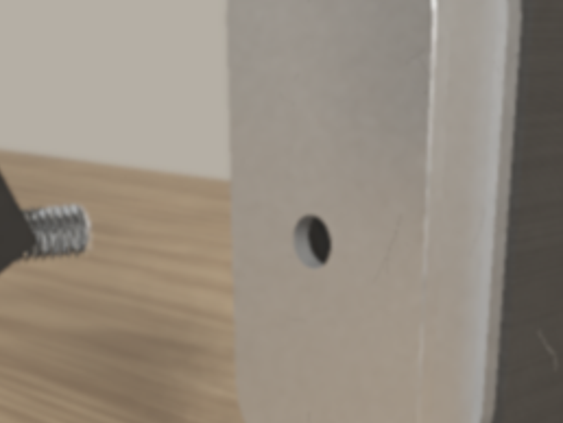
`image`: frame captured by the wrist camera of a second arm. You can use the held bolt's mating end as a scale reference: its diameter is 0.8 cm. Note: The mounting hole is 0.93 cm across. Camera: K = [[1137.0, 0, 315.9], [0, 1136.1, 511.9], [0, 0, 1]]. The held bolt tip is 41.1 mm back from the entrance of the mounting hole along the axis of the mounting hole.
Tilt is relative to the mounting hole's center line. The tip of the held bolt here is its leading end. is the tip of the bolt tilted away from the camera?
no
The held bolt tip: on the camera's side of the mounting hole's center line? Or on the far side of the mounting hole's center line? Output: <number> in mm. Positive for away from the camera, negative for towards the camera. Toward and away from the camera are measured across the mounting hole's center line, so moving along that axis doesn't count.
+7
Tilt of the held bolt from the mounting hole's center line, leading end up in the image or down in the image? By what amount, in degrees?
down, 4°
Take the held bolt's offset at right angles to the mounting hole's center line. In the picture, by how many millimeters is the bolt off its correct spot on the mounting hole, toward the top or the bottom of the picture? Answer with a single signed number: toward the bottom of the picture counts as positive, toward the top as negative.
-8 mm
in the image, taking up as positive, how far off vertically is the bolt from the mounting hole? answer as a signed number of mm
+8 mm
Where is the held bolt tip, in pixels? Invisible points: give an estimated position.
(82, 230)
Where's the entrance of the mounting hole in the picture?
(312, 241)
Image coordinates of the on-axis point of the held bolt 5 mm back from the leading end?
(50, 233)
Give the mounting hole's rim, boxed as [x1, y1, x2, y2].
[293, 214, 331, 268]
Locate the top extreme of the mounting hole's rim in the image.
(307, 214)
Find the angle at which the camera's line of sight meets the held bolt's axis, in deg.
69°
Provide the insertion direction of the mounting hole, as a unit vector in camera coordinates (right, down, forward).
[0.69, -0.29, 0.66]
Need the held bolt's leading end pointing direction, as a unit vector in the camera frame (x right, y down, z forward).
[0.85, -0.20, 0.49]
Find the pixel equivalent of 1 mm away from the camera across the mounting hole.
4.1
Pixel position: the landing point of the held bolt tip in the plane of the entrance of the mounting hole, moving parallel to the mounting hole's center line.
(276, 202)
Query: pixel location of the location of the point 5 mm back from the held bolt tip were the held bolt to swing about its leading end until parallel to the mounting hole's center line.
(54, 234)
